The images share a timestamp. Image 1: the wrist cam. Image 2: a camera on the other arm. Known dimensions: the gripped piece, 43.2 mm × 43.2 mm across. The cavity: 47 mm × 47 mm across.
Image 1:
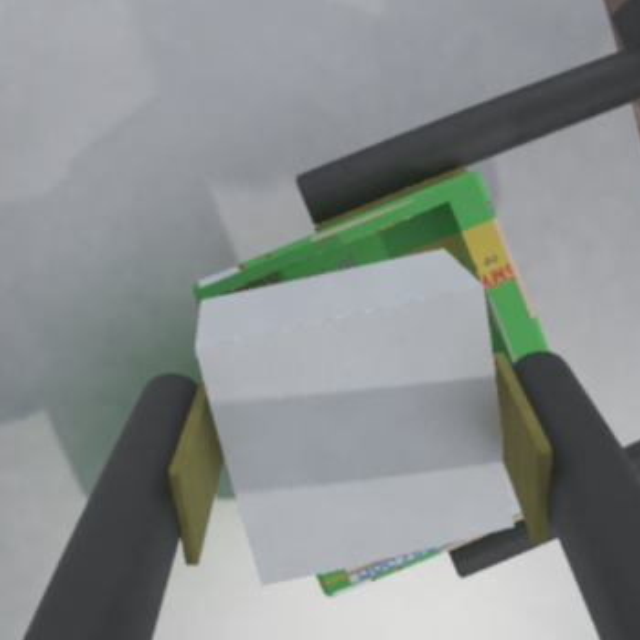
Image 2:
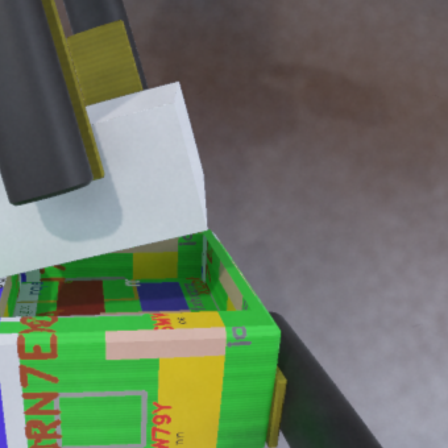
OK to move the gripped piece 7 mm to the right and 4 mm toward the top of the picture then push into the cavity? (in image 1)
Not yet. Swing the gripped piece's rear end 5° to the left and 15° toward the top of the picture, pivoting on its leading end. Twist it 10° anticlockwise, as seen from its rear end. Then make that move, and push it straight in.
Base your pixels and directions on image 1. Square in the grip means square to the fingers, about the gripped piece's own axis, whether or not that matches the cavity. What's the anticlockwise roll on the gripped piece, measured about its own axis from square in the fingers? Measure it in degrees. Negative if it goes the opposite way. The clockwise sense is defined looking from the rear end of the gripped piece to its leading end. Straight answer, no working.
7
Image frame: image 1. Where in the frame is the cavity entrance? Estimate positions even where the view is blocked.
(382, 361)
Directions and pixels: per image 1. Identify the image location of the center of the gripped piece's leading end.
(346, 387)
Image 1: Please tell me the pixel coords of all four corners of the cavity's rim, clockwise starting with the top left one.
(221, 293), (449, 200), (536, 423), (315, 516)
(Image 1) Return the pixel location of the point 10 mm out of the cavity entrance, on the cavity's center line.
(387, 366)
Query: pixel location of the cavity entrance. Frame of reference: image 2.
(117, 268)
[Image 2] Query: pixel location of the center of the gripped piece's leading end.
(111, 220)
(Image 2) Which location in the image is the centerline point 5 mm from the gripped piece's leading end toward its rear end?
(104, 199)
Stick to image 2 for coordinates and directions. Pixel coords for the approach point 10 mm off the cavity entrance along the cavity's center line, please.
(116, 223)
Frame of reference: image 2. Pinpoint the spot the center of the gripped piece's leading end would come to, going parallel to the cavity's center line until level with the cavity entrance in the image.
(111, 255)
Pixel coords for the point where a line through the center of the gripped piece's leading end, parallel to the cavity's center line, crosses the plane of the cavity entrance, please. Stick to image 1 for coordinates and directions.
(344, 381)
